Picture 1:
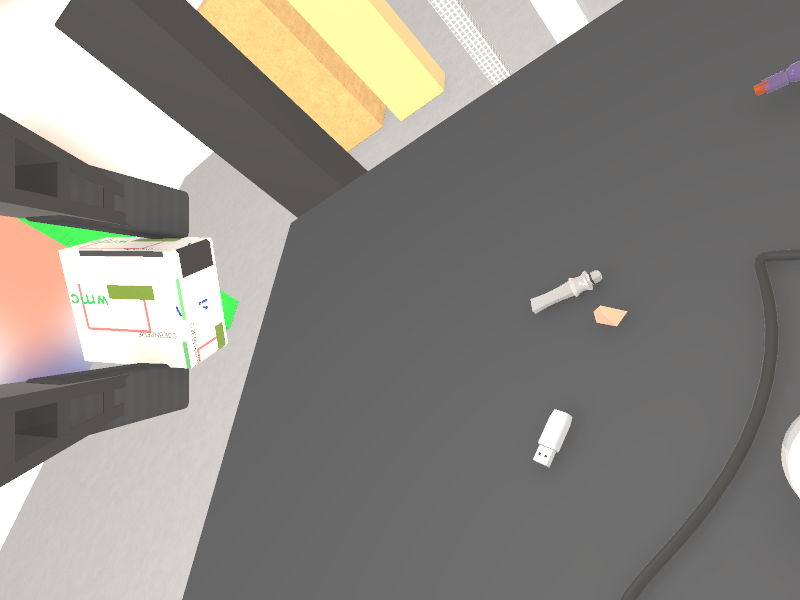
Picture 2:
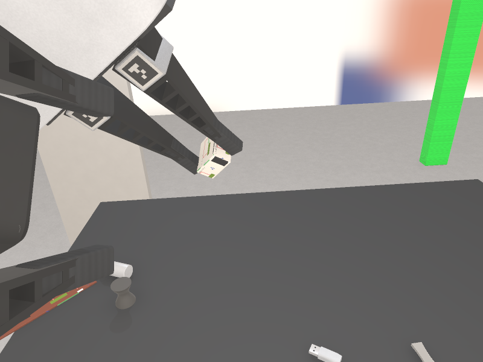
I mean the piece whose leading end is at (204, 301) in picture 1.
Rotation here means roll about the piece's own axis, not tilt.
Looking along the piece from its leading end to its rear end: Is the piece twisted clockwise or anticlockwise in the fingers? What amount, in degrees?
18° anticlockwise

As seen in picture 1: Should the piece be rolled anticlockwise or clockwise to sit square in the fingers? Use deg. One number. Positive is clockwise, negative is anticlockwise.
18

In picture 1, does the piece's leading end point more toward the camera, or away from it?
toward

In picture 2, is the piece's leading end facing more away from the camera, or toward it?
toward

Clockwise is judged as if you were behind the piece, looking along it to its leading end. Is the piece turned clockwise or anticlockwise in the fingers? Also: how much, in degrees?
18° clockwise

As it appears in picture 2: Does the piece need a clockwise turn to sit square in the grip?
yes
